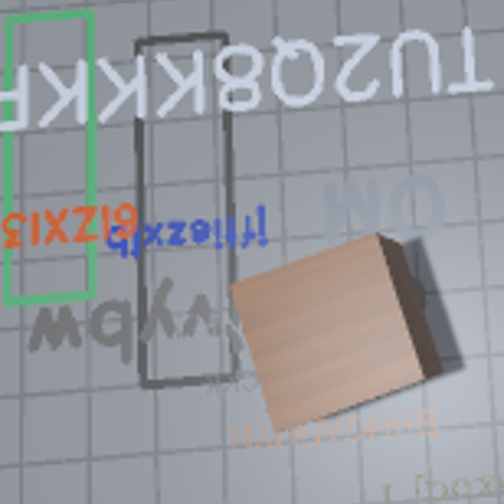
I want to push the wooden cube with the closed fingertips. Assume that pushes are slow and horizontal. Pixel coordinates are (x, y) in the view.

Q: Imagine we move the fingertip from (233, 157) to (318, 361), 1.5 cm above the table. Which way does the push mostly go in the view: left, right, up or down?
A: down

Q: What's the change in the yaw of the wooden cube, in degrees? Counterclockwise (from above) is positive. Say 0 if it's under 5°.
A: 67
